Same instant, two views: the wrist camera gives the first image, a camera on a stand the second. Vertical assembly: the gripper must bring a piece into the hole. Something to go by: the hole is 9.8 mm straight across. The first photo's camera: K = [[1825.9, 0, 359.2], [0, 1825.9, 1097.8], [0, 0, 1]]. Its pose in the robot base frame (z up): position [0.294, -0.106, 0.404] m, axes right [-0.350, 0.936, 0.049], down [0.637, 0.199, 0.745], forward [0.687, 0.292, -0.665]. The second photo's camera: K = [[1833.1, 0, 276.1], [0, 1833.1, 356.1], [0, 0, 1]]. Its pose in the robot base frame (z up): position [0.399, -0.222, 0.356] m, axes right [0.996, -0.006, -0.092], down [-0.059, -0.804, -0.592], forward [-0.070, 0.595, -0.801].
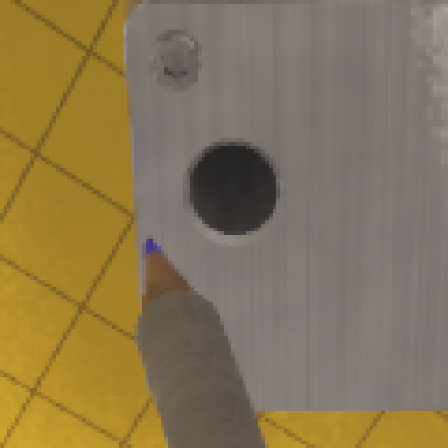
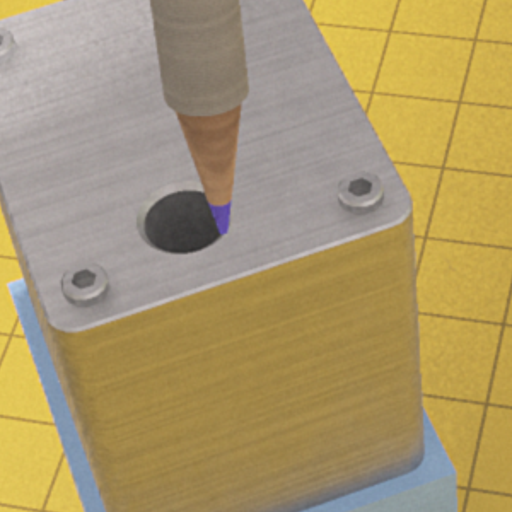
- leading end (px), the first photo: (148, 241)
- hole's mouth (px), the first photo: (233, 193)
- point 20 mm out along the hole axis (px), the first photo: (234, 274)
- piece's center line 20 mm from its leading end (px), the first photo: (181, 339)
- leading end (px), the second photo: (223, 231)
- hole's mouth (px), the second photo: (184, 217)
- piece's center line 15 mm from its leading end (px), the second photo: (210, 120)
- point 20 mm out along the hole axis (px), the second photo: (159, 97)
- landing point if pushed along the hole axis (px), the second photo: (230, 266)
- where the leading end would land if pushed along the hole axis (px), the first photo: (150, 217)

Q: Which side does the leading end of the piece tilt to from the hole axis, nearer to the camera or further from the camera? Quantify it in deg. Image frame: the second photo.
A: nearer, 12°

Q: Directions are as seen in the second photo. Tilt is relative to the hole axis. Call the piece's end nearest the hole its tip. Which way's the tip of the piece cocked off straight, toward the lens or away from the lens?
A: Toward

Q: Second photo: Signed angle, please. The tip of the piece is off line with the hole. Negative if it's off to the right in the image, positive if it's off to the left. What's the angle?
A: 2°

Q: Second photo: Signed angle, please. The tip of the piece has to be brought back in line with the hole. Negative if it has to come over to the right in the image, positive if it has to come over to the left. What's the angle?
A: -2°

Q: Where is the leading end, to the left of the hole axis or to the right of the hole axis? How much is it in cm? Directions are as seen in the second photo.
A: right, 0.4 cm

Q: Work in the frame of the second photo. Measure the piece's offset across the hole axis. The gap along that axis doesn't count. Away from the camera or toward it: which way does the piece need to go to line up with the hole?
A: away

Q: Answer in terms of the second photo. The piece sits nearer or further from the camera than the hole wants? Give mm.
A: Nearer, 9 mm.

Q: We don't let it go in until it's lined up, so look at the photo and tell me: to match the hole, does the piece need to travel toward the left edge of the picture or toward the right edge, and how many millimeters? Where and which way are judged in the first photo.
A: Toward the right edge, 9 mm

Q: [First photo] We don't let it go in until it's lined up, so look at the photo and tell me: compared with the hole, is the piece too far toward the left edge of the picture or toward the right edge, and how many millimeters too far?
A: Toward the left edge, 9 mm
